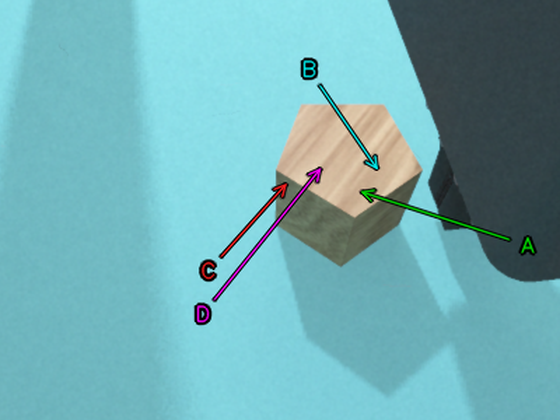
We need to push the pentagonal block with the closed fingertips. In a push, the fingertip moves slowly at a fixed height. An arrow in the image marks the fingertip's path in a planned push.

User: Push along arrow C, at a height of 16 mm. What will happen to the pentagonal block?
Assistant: It slides, and turns clockwise by about 35° (seen from above).
